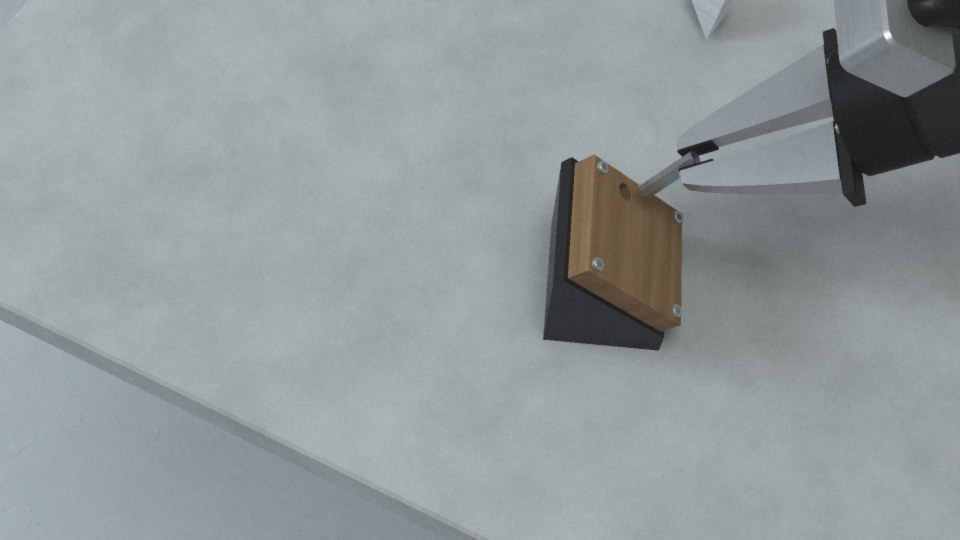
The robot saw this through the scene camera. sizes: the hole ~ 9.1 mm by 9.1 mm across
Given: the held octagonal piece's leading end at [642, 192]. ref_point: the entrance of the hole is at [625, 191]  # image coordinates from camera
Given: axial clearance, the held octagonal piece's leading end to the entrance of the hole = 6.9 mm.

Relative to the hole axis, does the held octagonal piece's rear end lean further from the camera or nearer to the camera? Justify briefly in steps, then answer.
If it were straight, the held octagonal piece would be seen about 57° from end-on
It's seen about 63° from end-on
Its rear end leans 63 - 57 = 6° further from the camera, so its tip points nearer to the camera
So: Further
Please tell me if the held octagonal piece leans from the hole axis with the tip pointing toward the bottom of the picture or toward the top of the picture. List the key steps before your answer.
Tip at [642, 192]
30 mm back along its center line: [688, 162]
If it were straight, that would be at [690, 172]
The difference has a component of 10.1 px toward the top of the picture
At about 2.04 px/mm, that's 10.1 / 2.04 = 5.0 mm
Its rear end leans asin(5.0 / 30) = 10° that way, so its tip points toward the bottom of the picture
So: Down
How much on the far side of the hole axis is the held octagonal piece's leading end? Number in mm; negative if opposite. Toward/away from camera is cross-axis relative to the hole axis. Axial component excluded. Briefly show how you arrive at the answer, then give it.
Tip at [642, 192], hole at [625, 191]
Gap along the axis ≈ 6.9 mm
Pushed straight in, it lands at [632, 197]
Its miss has a component of 3.9 px further from the camera
Scale that way ≈ 1.09 px/mm
Offset = 3.9 / 1.09 = 3.6 mm
So: 3.6
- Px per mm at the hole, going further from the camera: 1.1
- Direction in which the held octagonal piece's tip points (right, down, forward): [-0.67, 0.46, 0.58]
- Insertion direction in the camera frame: [-0.69, 0.29, 0.66]
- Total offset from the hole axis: 5.3 mm
